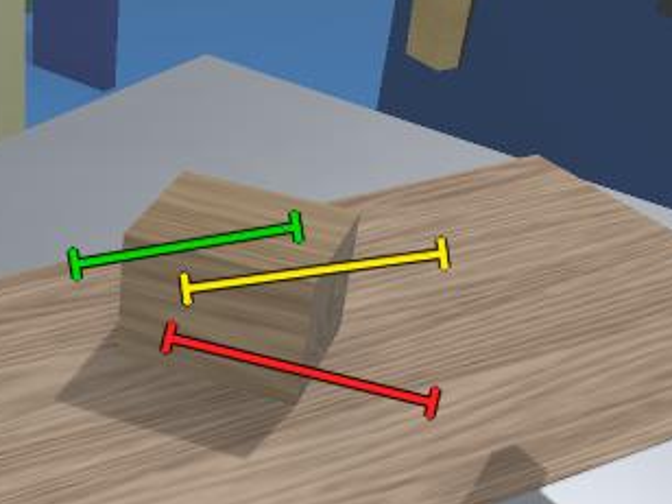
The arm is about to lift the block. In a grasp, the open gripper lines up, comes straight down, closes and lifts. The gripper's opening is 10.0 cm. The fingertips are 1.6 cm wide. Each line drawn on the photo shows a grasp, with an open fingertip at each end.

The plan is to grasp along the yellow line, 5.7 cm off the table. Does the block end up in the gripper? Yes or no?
No
